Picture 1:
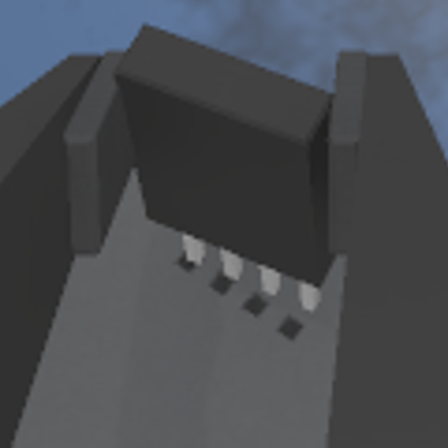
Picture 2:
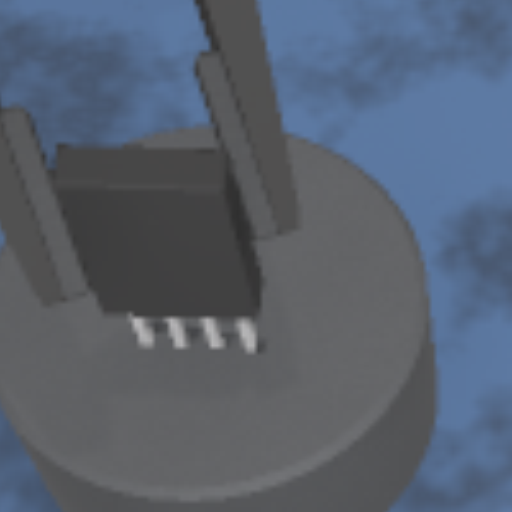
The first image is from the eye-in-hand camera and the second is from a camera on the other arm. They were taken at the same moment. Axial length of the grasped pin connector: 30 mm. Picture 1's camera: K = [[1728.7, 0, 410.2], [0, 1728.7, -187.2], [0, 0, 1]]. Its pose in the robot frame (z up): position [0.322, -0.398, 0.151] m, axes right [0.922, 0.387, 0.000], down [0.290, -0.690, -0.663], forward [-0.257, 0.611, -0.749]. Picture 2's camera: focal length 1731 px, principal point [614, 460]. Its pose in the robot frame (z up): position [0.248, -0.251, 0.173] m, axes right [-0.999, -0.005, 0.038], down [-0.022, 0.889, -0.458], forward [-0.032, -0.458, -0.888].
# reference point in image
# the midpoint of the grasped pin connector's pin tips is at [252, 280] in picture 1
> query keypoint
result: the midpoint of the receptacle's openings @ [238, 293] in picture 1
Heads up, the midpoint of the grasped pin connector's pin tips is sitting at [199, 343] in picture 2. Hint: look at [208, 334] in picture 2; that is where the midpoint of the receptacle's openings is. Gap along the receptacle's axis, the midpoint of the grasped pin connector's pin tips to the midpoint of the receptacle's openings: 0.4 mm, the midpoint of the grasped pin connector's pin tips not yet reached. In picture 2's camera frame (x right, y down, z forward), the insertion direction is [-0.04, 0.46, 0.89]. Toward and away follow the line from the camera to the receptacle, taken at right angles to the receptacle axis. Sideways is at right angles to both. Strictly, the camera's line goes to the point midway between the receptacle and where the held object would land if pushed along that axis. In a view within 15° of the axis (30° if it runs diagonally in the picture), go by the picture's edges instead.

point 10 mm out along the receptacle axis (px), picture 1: [229, 235]
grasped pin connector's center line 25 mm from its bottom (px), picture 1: [229, 118]
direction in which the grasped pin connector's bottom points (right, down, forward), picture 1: [0.00, 0.66, 0.75]
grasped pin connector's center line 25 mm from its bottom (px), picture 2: [150, 199]
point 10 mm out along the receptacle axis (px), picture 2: [190, 281]
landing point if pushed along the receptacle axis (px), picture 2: [200, 346]
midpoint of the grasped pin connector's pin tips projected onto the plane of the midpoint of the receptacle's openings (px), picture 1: [253, 282]

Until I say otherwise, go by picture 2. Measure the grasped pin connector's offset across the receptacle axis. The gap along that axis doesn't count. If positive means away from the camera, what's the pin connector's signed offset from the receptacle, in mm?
-1.0 mm

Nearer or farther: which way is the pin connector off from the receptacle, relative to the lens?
Nearer

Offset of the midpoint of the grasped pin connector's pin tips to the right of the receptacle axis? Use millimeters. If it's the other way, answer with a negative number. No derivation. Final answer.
-1.1

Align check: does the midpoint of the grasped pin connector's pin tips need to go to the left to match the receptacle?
no

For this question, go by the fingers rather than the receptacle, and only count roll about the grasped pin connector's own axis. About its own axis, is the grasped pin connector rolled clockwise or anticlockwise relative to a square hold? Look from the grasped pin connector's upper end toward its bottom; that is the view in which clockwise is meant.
clockwise

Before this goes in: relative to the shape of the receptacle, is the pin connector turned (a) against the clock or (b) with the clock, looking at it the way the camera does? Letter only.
a

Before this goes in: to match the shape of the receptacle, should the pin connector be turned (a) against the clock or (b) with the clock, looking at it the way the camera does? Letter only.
b

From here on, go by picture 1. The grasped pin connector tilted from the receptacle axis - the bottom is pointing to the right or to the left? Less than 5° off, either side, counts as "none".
none

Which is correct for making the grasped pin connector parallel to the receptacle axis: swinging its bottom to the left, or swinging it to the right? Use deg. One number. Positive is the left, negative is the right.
0
